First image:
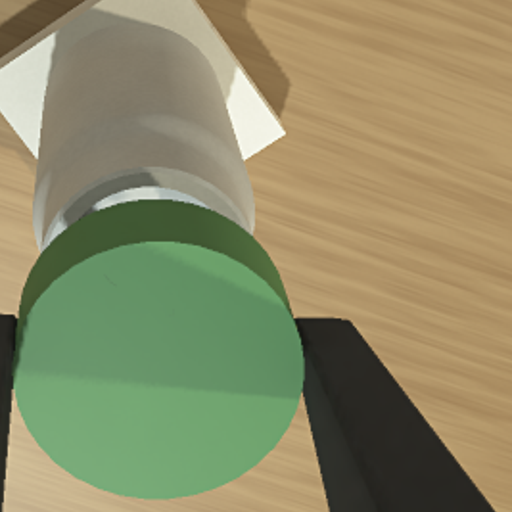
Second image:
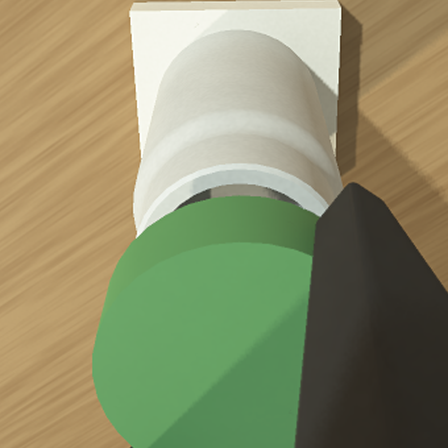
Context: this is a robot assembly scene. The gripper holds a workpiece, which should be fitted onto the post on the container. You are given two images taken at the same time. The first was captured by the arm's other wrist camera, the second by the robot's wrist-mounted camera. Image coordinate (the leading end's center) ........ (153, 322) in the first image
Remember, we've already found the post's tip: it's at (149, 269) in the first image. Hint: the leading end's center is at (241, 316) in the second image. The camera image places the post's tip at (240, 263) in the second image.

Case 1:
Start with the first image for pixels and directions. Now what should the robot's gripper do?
It's lined up and straight, so guide it straight on.
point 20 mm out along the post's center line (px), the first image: (157, 352)
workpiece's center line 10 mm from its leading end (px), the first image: (157, 368)
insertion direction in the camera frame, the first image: [0.01, -0.26, 0.96]
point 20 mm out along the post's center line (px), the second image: (241, 351)
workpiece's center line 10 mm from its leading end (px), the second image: (242, 366)
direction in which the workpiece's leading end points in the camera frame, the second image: [-0.02, -0.48, 0.87]
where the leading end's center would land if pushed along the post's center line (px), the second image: (240, 262)
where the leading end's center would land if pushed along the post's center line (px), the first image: (148, 270)
